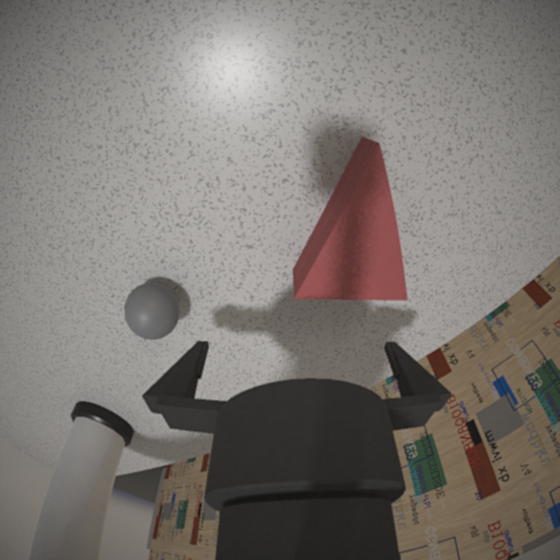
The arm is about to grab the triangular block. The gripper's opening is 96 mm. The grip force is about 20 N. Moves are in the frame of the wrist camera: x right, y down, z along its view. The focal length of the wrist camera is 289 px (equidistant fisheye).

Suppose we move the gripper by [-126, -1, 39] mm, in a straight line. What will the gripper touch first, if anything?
The ball
